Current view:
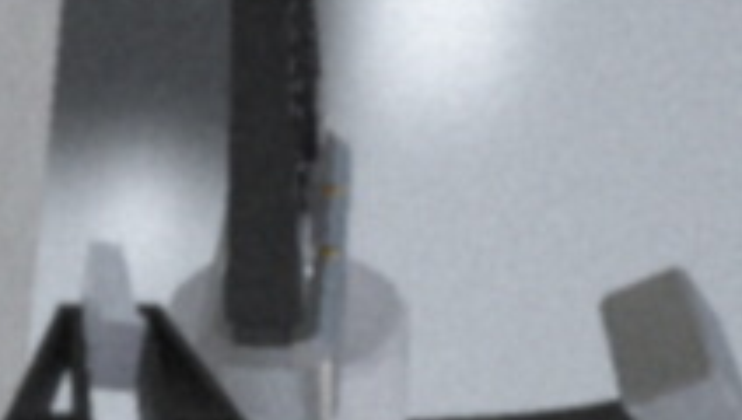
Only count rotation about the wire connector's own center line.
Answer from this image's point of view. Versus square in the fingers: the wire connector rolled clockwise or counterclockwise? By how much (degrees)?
clockwise, 7 degrees
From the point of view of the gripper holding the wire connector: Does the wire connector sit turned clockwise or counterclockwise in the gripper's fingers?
clockwise
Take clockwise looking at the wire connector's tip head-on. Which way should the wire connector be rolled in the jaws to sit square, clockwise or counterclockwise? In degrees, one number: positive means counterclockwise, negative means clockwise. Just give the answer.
-7
